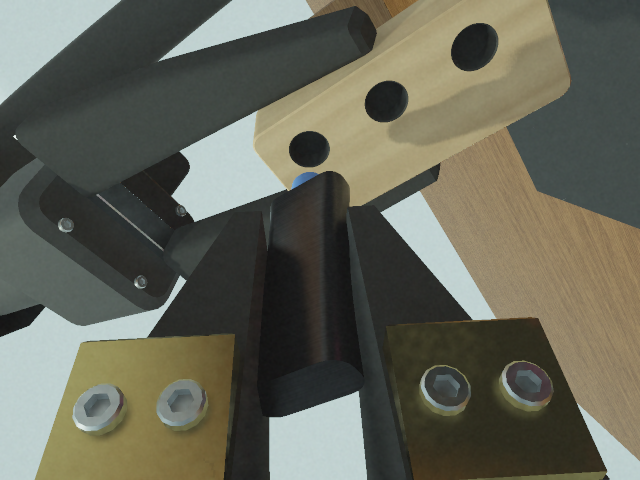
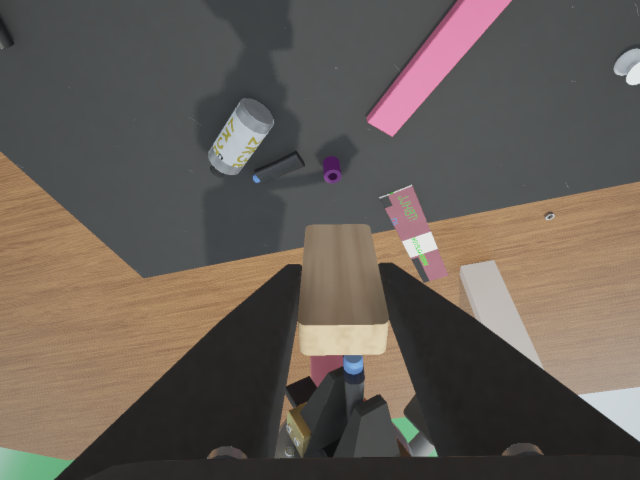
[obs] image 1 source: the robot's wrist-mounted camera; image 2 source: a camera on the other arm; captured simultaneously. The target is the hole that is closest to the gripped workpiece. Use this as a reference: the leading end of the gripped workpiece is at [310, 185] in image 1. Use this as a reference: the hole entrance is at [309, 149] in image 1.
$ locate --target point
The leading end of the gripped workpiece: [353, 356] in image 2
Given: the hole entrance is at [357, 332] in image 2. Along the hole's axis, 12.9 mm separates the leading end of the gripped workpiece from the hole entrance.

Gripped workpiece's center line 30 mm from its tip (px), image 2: [354, 403]
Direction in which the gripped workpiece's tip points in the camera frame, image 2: [-0.05, -0.87, -0.50]
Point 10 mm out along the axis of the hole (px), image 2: [356, 349]
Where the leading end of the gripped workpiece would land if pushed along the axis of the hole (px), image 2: [354, 334]
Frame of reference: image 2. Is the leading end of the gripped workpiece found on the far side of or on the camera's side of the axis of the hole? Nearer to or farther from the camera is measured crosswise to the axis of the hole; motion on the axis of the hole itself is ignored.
Camera's side
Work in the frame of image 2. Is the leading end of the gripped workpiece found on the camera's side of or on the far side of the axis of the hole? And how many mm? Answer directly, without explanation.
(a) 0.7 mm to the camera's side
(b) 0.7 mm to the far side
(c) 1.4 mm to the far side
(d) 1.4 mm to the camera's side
d
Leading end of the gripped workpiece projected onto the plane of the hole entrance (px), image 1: [308, 156]
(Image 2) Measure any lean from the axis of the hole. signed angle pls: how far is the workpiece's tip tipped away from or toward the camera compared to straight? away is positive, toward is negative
+3°
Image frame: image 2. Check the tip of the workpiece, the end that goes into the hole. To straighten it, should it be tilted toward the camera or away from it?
Toward the camera
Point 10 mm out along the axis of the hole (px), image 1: [311, 171]
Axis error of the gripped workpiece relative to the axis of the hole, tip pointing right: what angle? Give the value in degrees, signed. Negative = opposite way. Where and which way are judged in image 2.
-2
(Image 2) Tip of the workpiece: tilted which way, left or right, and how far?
2° to the left
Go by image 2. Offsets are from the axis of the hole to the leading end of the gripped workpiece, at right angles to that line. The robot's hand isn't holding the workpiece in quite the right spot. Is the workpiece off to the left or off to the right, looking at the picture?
It's off to the left.
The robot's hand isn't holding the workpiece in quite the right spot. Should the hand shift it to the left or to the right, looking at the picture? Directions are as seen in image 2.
It should shift it to the right.
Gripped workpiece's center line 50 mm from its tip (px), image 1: [302, 375]
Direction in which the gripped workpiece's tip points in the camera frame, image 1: [0.02, -0.64, 0.77]
